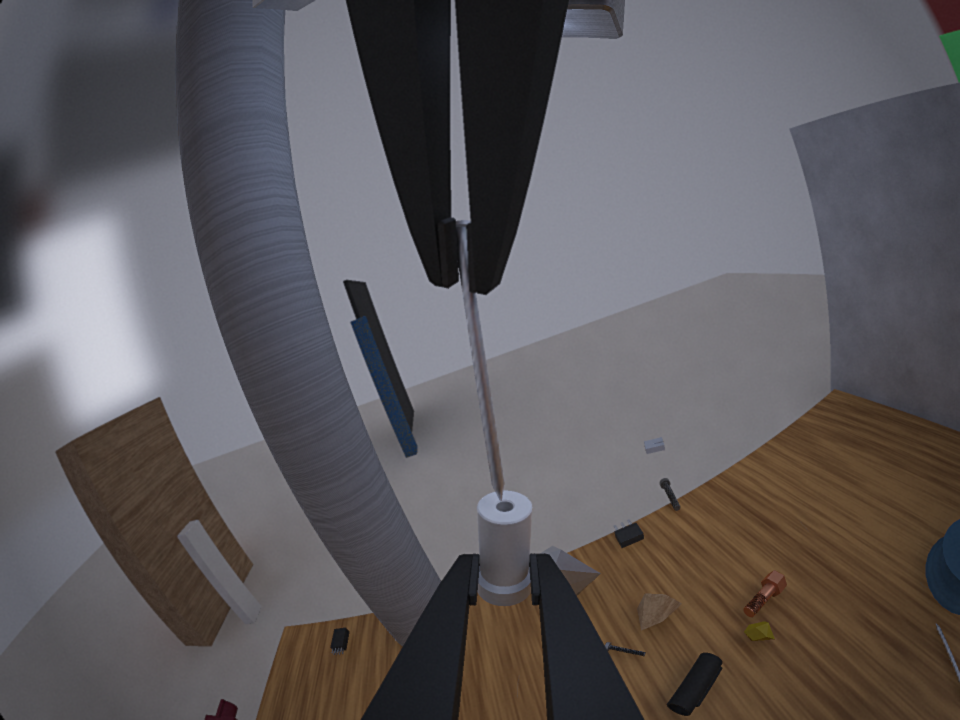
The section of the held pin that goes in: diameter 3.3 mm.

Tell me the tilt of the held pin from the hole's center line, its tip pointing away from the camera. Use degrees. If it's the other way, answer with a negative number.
-14
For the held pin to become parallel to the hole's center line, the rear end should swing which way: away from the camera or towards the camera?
Towards
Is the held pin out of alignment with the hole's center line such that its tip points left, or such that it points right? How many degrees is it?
8° right
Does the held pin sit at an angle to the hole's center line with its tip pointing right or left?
Right
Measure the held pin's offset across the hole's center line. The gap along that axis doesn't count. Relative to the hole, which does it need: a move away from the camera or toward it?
away
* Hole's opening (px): (504, 505)
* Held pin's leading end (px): (500, 501)
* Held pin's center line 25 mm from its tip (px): (486, 407)
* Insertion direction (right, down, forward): [0.02, 0.96, 0.27]
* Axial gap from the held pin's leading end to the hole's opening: 3.1 mm
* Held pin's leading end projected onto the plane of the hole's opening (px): (500, 510)
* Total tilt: 16°
